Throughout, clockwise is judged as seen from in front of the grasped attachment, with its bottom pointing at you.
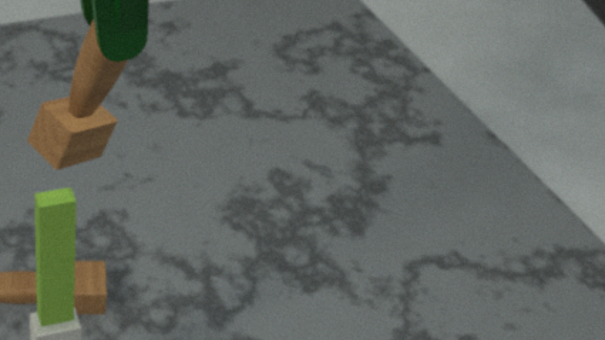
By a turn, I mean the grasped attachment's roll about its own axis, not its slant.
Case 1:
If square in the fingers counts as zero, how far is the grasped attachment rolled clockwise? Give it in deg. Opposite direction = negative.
27.2
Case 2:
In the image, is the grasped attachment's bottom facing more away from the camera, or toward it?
Away
